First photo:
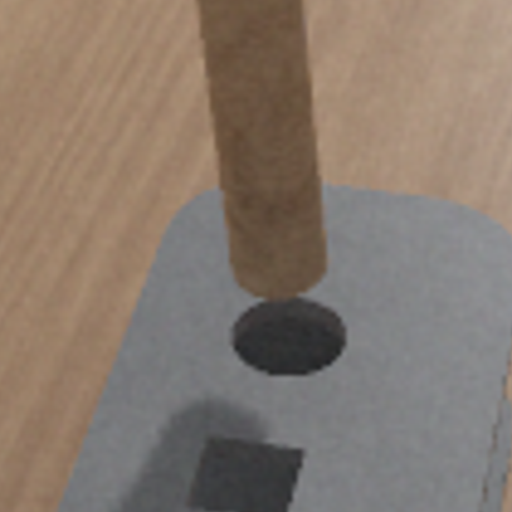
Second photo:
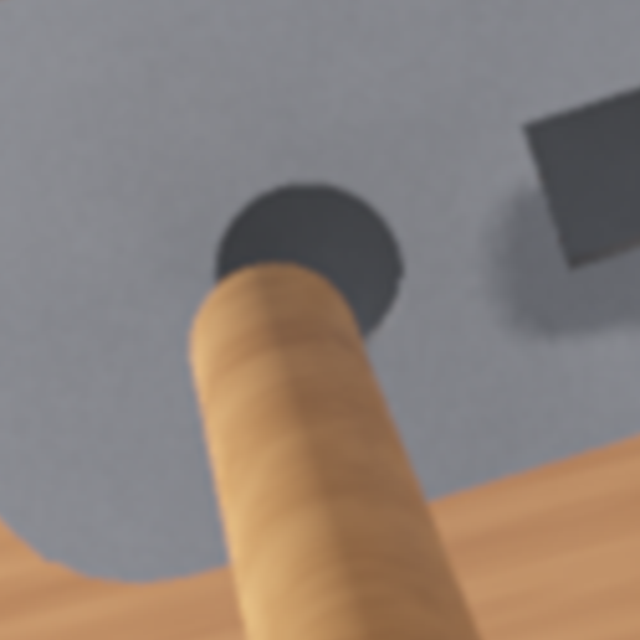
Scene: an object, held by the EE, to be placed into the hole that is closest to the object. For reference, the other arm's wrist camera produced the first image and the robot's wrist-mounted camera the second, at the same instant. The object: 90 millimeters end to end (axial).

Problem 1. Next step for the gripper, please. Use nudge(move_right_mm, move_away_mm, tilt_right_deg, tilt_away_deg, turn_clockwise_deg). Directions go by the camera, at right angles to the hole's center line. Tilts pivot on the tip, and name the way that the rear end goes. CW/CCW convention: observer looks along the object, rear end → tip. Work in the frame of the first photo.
nudge(1.2, -3.2, 4, 7, 0)
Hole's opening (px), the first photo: x=289, y=336
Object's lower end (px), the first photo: x=279, y=262
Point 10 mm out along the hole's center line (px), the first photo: x=289, y=274
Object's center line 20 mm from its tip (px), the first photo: x=266, y=147
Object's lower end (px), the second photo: x=274, y=345
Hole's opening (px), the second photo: x=308, y=275
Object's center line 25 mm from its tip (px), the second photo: x=309, y=462
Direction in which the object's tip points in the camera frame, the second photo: [-0.14, -0.34, 0.93]
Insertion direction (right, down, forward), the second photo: [0.00, -0.33, 0.94]
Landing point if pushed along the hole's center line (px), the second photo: x=280, y=309
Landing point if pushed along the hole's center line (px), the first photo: x=279, y=318
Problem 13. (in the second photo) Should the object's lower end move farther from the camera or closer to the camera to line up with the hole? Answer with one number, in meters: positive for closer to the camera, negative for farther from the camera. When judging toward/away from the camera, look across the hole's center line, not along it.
0.0030
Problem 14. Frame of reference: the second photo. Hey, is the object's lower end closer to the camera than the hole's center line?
No
